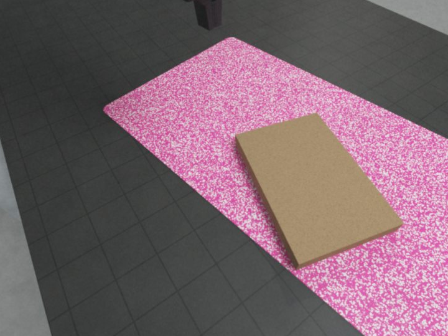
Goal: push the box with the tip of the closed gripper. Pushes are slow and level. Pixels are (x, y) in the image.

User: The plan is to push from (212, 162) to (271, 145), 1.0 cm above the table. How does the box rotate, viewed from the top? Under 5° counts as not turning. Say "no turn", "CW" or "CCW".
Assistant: CW
